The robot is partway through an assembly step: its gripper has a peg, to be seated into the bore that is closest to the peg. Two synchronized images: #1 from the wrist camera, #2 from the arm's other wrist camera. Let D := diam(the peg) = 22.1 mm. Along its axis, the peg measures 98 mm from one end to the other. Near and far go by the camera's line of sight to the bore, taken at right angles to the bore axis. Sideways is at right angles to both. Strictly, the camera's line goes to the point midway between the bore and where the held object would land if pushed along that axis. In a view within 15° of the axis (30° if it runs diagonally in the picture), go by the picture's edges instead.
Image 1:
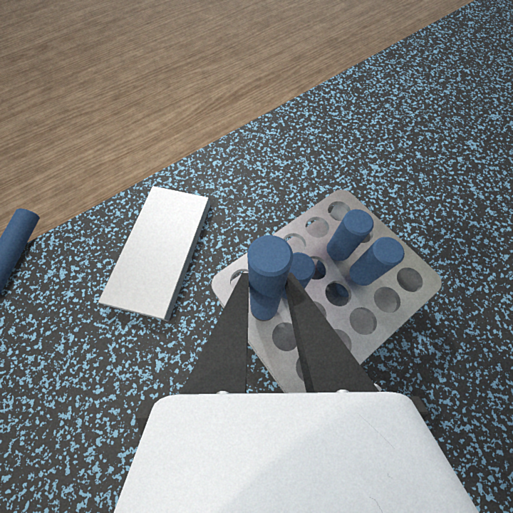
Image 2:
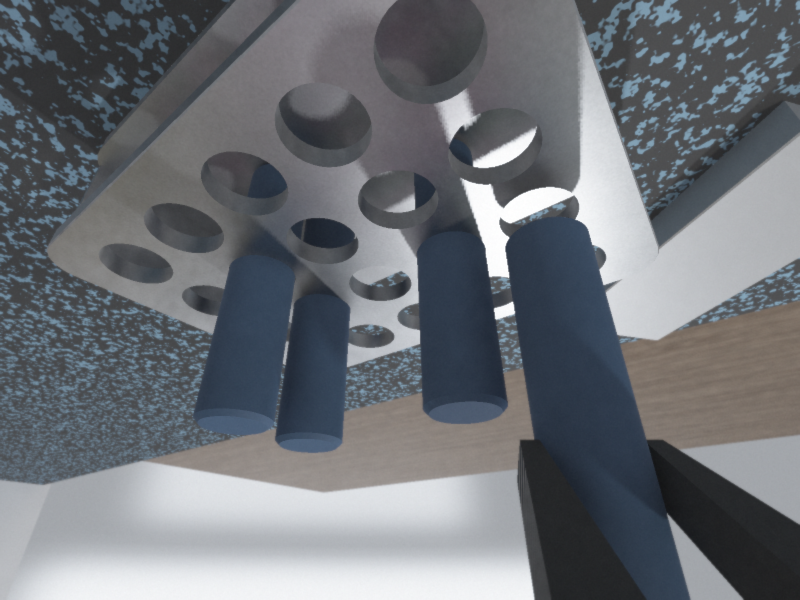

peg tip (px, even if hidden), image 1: (264, 306)
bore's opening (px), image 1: (263, 307)
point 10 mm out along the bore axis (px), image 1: (264, 305)
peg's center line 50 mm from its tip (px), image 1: (266, 286)
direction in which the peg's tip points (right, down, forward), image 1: [0.00, 0.44, 0.90]
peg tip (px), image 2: (545, 238)
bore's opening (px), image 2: (538, 216)
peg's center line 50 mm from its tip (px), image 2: (583, 421)
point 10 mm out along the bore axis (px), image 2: (544, 243)
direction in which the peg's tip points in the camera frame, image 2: [0.00, -0.88, 0.48]
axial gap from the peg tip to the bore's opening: 9.1 mm
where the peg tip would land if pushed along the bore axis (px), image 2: (539, 214)
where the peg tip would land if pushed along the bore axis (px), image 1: (263, 308)

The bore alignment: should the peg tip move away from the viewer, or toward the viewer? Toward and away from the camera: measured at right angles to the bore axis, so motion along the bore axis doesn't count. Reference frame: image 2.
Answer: away

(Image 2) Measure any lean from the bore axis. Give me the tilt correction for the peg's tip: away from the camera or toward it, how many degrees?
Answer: Away from the camera, 3°

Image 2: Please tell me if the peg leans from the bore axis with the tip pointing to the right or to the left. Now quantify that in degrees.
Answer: right, 1 degree

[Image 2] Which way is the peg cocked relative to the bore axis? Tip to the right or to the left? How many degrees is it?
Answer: right, 1 degree
